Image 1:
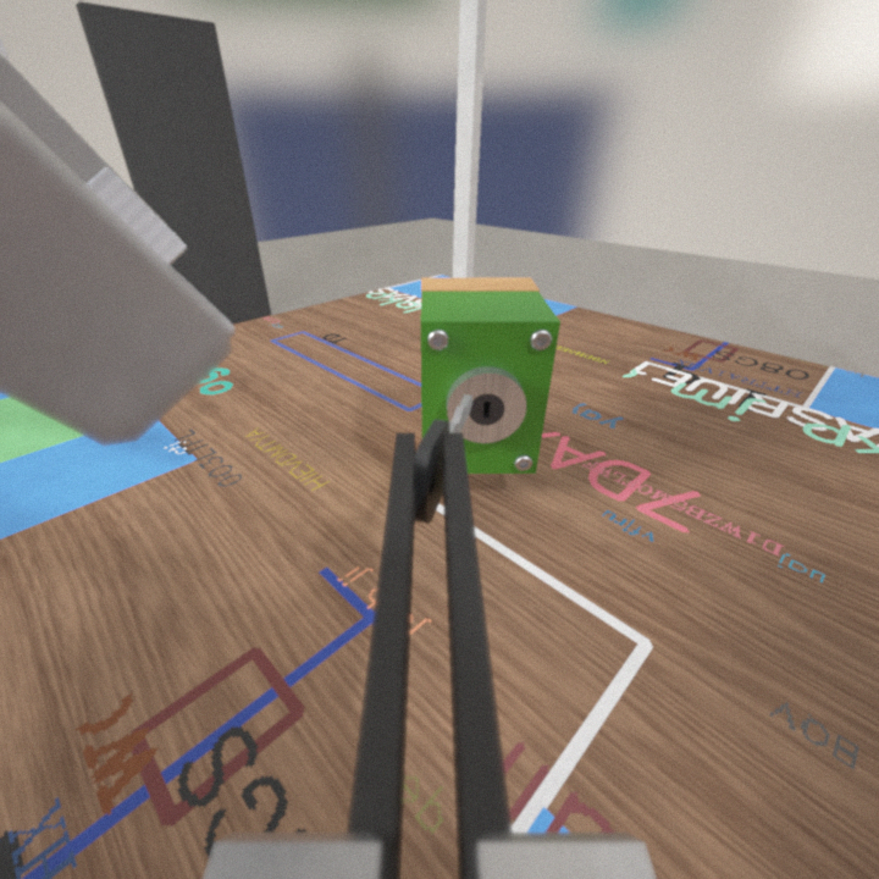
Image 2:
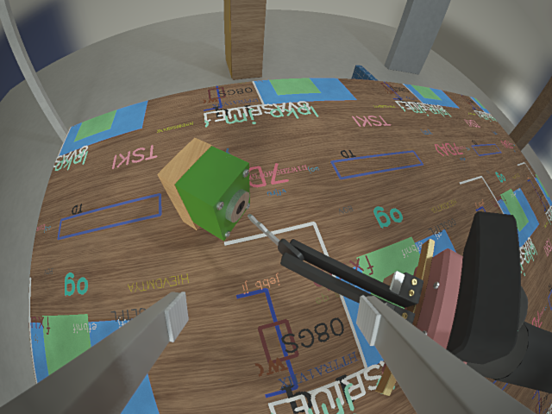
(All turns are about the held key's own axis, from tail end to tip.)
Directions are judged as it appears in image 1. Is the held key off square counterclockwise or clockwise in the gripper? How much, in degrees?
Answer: 0°

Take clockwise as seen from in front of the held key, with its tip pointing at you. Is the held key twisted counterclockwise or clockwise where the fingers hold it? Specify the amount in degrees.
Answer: 0°
